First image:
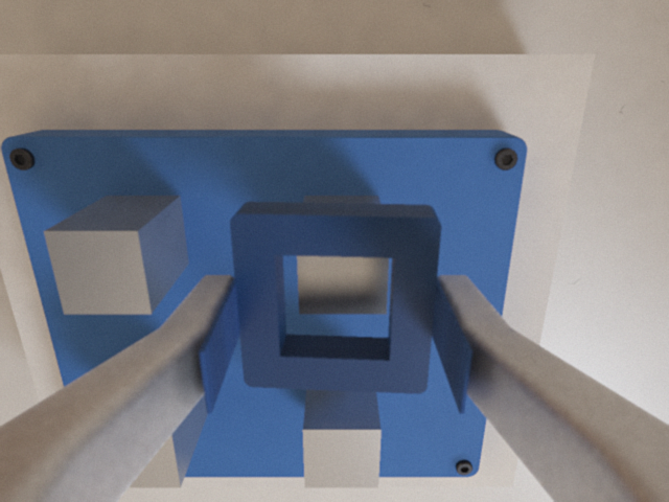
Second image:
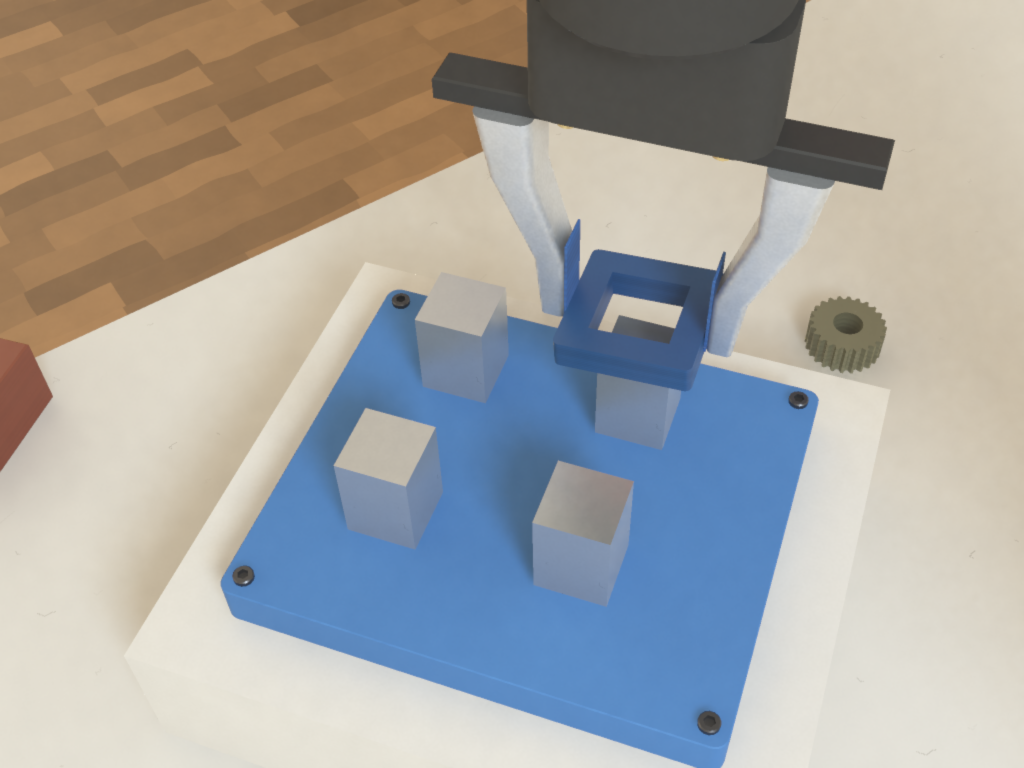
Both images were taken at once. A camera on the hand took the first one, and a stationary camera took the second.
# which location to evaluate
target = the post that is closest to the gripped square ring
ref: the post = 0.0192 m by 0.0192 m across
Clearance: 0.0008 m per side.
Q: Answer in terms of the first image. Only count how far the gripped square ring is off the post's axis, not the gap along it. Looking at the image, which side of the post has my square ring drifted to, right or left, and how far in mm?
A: Left, 1.3 mm

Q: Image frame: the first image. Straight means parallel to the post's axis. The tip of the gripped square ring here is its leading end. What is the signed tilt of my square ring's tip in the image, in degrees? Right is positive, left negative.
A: 4°
